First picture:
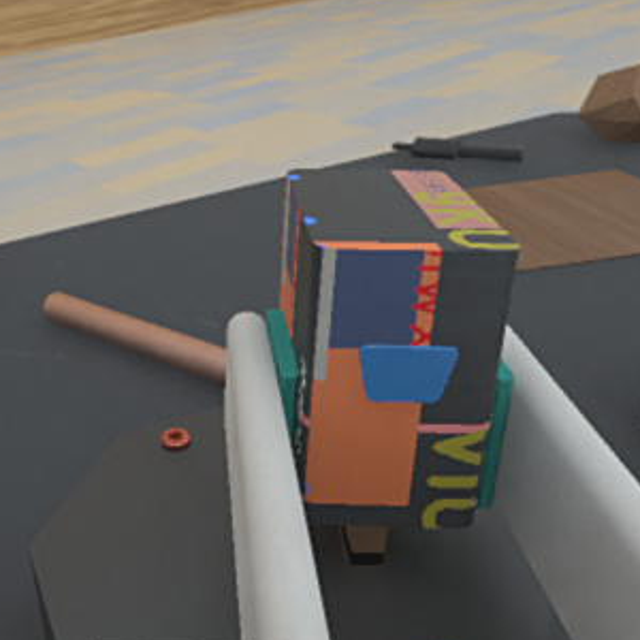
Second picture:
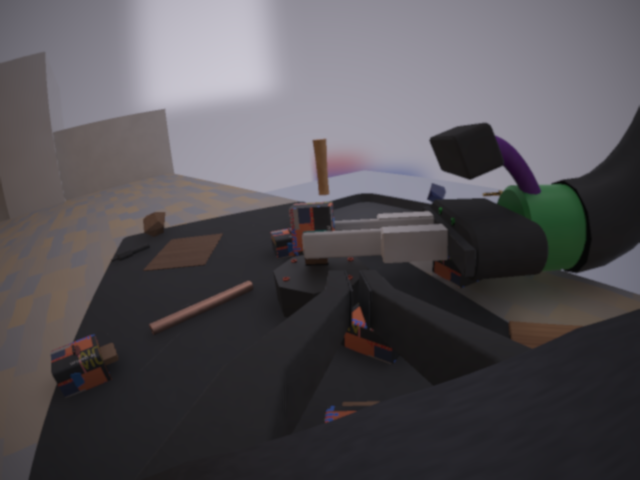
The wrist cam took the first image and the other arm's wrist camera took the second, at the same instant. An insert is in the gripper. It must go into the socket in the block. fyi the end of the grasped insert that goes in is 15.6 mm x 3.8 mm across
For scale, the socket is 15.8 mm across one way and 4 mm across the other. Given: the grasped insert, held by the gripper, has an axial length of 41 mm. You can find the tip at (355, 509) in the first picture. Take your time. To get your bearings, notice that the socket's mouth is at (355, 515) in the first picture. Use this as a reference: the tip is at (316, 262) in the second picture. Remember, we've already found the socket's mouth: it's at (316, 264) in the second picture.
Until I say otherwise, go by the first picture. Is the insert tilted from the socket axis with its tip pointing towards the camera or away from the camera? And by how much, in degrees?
Towards, 1°
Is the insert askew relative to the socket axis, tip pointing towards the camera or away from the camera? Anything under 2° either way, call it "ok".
ok
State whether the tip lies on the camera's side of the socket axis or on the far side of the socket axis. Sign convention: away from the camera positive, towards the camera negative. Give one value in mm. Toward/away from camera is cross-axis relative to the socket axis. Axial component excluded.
0.0
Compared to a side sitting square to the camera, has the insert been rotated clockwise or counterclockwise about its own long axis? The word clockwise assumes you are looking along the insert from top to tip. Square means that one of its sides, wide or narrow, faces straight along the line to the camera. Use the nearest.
Counterclockwise
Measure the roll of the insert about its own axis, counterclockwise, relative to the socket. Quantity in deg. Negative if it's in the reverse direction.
0
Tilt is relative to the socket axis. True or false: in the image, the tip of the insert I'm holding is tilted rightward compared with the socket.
False
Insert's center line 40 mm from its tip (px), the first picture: (387, 208)
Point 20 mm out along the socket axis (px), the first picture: (355, 378)
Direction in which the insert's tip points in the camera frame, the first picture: [0.00, 0.94, 0.35]
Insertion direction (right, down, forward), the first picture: [0.08, 0.93, 0.36]
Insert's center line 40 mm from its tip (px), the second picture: (311, 205)
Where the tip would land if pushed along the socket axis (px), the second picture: (316, 264)
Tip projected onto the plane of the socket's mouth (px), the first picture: (355, 515)
